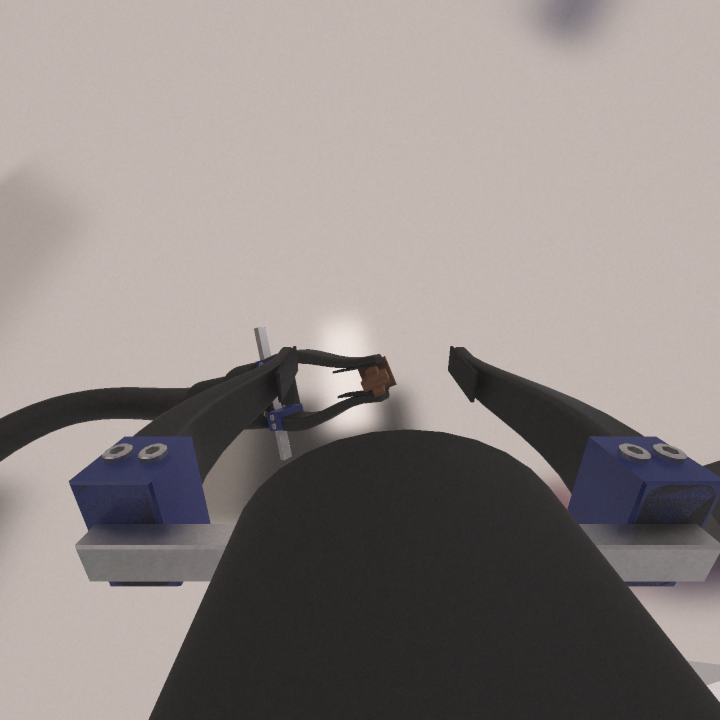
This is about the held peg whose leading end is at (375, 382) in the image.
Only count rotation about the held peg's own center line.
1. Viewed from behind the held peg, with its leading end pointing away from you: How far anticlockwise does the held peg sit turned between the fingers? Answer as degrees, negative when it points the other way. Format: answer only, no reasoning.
-11
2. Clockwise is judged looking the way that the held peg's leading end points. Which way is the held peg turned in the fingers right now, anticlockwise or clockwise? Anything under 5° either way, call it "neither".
clockwise
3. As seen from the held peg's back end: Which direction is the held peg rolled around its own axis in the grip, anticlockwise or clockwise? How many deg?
11° clockwise
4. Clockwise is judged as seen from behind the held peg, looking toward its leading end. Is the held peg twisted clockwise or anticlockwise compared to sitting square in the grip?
clockwise
